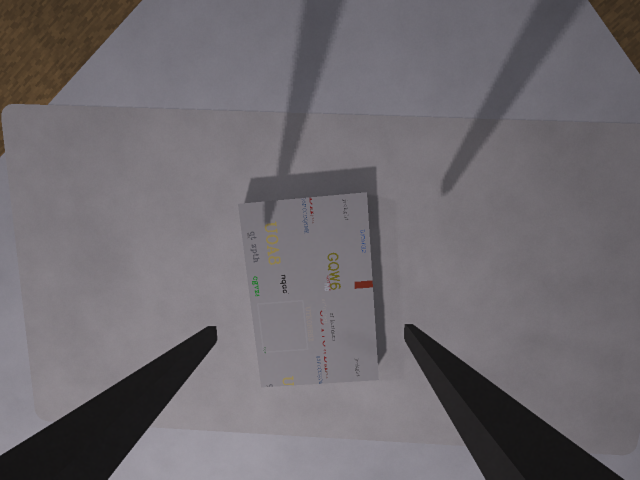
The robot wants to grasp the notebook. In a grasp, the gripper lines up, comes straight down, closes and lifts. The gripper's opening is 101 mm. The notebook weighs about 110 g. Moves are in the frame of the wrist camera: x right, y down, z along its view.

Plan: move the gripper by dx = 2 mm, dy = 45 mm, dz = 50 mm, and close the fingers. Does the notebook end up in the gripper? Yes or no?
Yes
